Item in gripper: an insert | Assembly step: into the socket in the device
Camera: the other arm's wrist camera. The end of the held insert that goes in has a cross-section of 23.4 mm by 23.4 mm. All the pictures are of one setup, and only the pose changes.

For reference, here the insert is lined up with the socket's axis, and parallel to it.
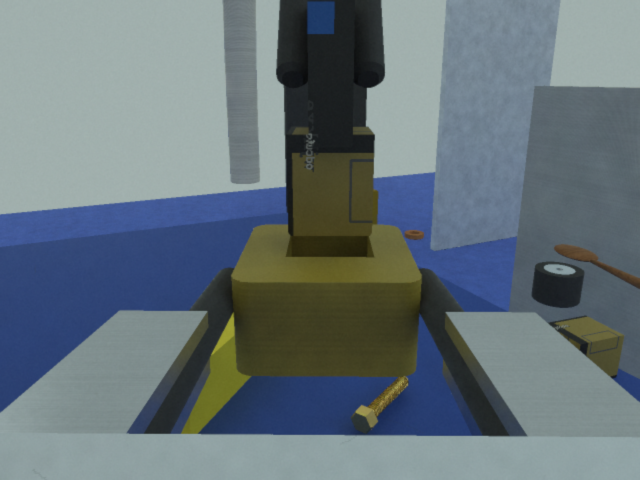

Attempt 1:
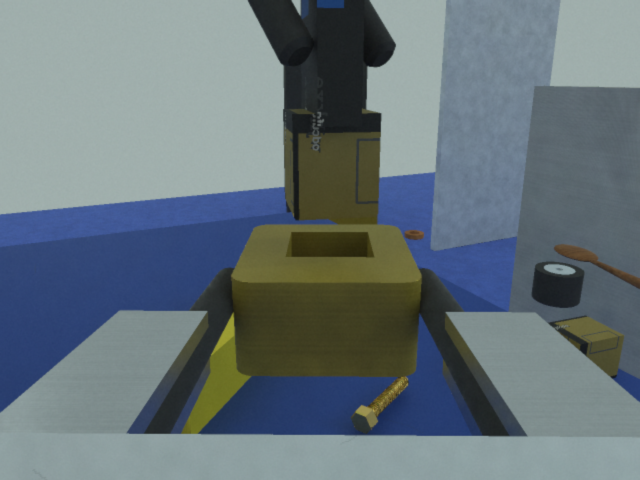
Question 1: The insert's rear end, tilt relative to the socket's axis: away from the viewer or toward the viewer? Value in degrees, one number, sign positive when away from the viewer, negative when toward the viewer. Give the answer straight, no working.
0
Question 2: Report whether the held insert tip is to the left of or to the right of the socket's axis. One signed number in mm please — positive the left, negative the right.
0.3
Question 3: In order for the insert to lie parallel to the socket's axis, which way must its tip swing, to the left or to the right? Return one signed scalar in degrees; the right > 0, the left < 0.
0
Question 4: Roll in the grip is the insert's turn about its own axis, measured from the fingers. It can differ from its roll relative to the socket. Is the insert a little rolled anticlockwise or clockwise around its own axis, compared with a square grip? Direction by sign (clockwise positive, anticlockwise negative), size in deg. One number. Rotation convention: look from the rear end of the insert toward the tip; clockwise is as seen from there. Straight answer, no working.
31
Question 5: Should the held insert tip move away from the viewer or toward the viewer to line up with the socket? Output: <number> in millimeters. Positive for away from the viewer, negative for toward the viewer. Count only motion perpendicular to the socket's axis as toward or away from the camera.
2.3
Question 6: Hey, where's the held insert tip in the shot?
[328, 209]
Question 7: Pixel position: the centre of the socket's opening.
[329, 243]
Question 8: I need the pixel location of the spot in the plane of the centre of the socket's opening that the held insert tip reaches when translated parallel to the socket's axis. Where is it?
[328, 245]
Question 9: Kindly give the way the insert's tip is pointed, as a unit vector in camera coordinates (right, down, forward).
[0.00, 0.96, 0.30]

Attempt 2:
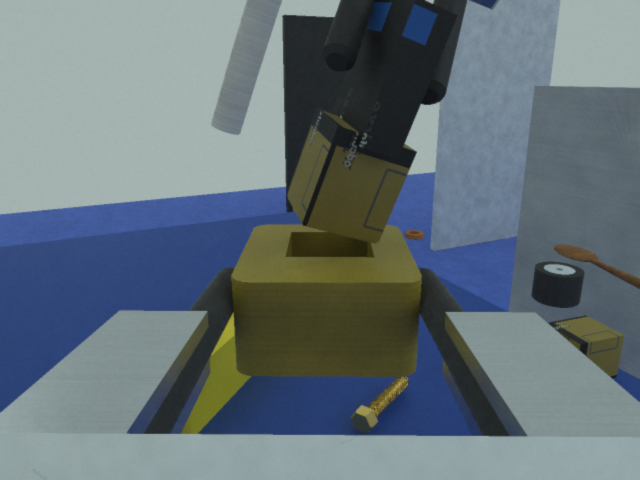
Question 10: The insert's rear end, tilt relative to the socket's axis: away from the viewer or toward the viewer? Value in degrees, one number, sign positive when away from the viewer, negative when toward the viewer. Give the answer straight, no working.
-2
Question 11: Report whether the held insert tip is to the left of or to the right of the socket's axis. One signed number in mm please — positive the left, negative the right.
0.1
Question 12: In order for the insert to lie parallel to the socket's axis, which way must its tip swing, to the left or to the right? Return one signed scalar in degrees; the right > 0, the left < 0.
20
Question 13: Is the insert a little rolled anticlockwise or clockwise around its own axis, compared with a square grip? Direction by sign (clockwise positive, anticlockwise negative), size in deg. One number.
-16
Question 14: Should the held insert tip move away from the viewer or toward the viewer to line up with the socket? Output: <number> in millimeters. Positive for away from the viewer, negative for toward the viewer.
2.8
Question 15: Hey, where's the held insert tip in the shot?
[329, 219]
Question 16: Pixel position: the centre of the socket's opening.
[329, 243]
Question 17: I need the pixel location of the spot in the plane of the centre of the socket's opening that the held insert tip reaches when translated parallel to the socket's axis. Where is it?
[329, 246]
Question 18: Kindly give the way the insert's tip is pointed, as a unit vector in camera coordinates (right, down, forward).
[-0.34, 0.88, 0.32]

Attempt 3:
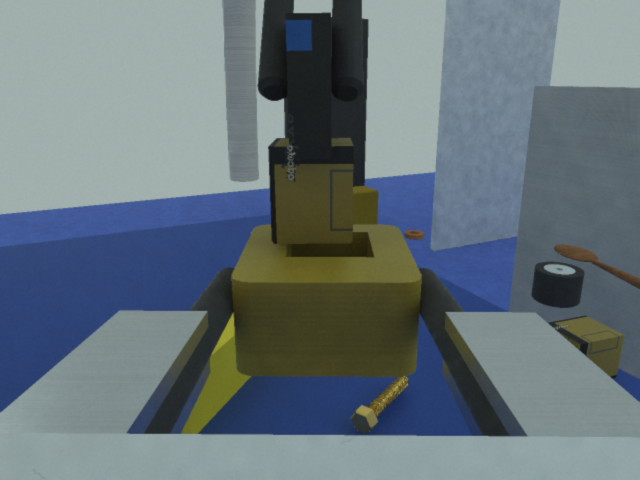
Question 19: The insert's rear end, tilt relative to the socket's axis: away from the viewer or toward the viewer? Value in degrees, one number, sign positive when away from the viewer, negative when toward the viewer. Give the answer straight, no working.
1
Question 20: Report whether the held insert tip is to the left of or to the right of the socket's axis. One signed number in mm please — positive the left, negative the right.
5.0
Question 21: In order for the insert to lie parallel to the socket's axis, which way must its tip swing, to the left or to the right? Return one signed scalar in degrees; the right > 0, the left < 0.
0
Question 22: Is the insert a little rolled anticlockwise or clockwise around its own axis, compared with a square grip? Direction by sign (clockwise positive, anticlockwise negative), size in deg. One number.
0
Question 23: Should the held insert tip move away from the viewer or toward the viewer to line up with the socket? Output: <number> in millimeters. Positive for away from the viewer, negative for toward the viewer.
-4.3
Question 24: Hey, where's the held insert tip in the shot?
[313, 233]
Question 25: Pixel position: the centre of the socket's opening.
[329, 243]
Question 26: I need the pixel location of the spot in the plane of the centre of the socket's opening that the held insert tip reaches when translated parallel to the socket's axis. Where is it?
[313, 239]
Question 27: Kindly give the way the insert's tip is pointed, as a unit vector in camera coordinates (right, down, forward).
[0.01, 0.96, 0.29]

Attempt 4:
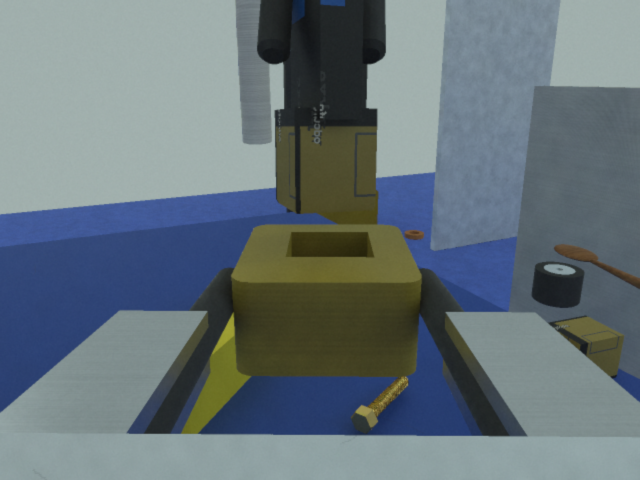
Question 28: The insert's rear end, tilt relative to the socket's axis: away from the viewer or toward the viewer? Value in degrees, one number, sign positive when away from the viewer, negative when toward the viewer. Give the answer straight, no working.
5
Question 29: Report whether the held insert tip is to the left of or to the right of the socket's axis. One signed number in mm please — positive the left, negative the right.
1.9
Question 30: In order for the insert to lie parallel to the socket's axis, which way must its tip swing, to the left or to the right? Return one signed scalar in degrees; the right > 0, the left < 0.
0
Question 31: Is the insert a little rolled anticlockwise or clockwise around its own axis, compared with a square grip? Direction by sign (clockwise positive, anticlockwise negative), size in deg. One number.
-20
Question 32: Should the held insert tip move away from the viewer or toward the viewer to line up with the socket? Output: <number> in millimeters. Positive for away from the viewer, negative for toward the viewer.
0.0
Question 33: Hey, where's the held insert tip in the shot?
[323, 206]
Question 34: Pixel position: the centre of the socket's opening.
[329, 243]
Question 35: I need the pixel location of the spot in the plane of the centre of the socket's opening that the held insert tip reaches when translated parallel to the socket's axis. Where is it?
[323, 243]
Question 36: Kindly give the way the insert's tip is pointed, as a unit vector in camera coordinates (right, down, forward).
[0.00, 0.98, 0.21]

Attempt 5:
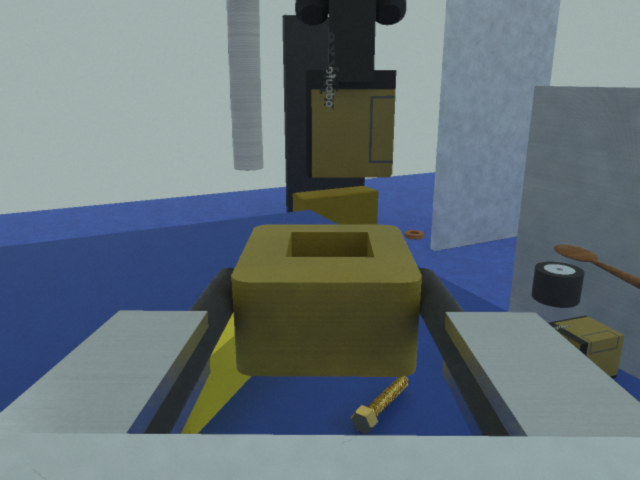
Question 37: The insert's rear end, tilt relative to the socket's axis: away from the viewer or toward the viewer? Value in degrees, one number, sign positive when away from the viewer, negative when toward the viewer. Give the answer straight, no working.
0
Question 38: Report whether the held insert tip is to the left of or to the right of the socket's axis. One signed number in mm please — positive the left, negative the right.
-5.2
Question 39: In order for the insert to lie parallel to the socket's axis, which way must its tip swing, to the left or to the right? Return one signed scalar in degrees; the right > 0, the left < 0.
0
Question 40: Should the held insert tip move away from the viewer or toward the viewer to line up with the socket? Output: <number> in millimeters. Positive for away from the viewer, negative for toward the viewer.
-2.0
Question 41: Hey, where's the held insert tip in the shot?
[347, 170]
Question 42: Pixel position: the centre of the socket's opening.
[329, 243]
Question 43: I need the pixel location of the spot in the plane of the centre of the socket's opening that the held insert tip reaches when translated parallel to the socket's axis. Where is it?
[346, 241]
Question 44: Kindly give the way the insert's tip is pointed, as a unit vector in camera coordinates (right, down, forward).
[0.00, 0.96, 0.29]

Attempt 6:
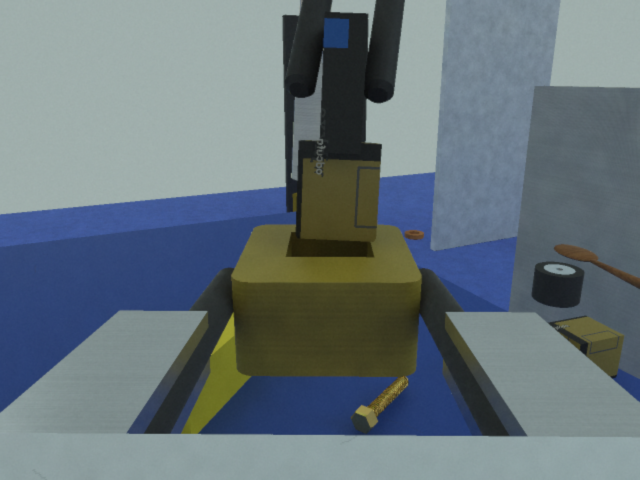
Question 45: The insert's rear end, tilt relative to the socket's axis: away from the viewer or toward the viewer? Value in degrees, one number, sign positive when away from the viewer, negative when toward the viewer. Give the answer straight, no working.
6
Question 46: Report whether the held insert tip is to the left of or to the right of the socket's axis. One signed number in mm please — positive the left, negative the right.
-1.7
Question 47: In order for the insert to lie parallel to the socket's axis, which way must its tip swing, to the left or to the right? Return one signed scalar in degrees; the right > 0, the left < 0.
2
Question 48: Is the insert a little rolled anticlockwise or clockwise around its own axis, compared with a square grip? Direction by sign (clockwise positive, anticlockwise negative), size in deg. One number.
-8
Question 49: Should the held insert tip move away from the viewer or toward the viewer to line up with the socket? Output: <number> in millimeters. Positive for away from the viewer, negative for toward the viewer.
-5.1
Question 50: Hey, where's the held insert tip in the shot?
[335, 233]
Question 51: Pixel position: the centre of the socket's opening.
[329, 243]
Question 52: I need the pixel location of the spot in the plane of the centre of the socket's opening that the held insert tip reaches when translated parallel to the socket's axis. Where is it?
[335, 238]
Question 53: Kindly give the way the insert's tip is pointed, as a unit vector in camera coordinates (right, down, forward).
[-0.04, 0.98, 0.19]
